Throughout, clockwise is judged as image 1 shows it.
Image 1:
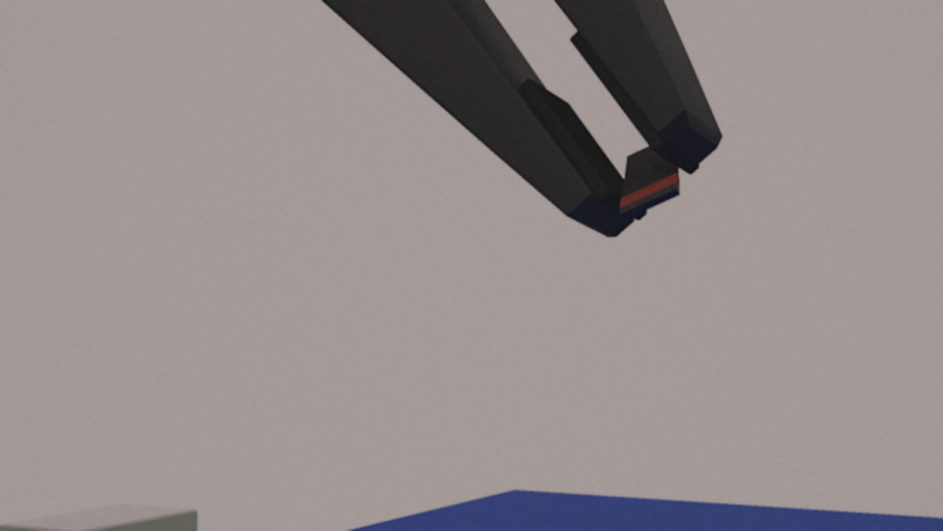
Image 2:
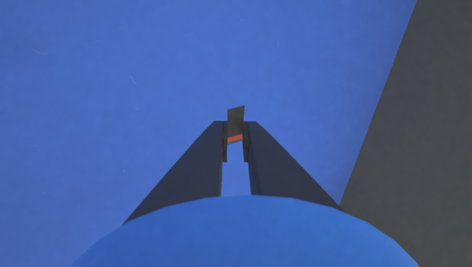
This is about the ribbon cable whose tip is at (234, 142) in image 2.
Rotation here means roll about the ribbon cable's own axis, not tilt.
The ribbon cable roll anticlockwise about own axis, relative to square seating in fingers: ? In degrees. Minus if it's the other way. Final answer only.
-17
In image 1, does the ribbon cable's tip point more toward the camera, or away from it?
Toward
